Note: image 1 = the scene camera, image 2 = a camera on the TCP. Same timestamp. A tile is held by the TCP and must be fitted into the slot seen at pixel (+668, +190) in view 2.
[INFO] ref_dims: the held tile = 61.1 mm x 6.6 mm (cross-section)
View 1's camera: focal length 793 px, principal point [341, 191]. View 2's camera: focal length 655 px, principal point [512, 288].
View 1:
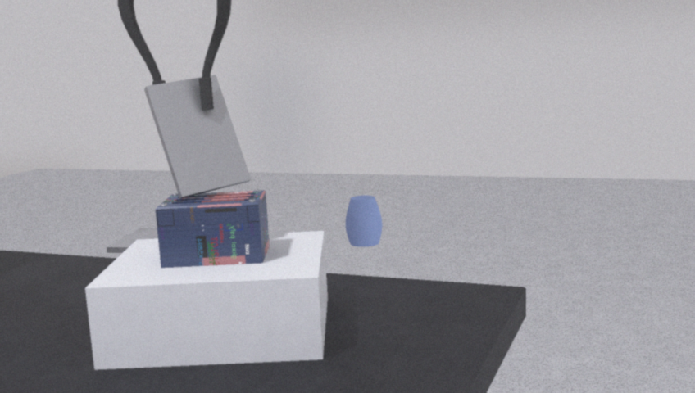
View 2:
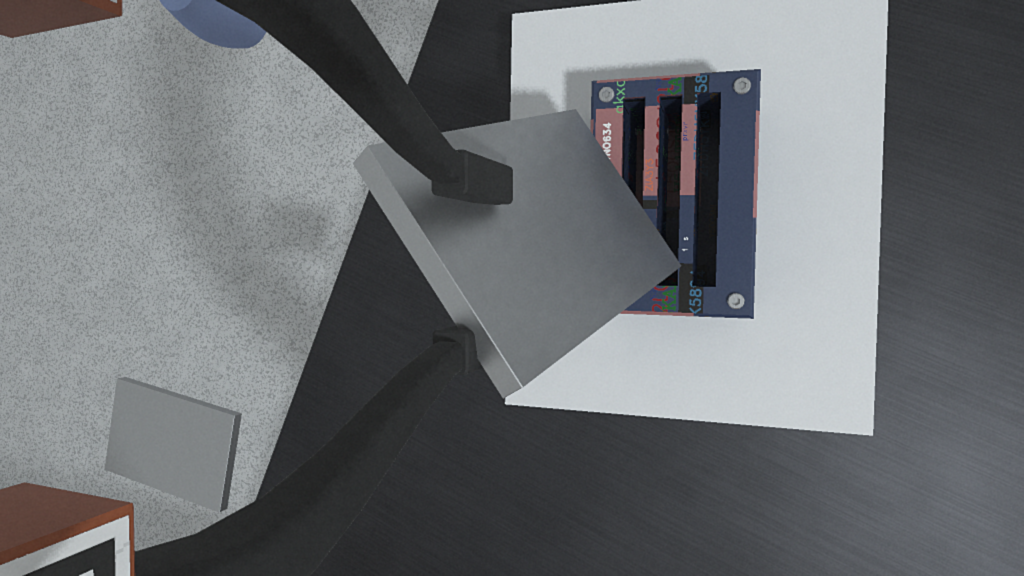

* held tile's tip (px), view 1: [216, 189]
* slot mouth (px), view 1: [214, 198]
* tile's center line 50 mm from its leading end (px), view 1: [197, 131]
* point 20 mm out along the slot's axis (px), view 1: [212, 173]
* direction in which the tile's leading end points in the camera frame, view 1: [0.33, 0.94, -0.11]
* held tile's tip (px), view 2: [620, 192]
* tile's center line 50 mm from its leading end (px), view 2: [540, 226]
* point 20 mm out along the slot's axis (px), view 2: [663, 182]
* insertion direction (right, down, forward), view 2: [0.31, -0.02, 0.95]
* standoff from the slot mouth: 4 mm
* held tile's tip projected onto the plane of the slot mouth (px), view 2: [622, 193]
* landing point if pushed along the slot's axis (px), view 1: [216, 194]
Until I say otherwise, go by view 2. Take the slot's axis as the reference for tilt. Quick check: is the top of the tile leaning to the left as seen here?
Yes.
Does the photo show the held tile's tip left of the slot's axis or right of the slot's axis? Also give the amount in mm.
left, 15 mm
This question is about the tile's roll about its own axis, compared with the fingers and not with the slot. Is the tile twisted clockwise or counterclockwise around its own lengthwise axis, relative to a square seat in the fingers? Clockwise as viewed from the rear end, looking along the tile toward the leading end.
counterclockwise
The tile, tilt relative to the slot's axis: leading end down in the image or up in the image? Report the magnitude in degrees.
up, 16.2°
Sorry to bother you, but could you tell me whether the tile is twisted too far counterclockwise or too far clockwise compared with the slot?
Counterclockwise
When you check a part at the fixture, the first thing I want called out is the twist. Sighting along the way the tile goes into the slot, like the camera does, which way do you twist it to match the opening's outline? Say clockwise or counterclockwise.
clockwise
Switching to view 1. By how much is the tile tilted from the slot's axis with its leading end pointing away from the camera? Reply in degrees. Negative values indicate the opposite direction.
-19.5
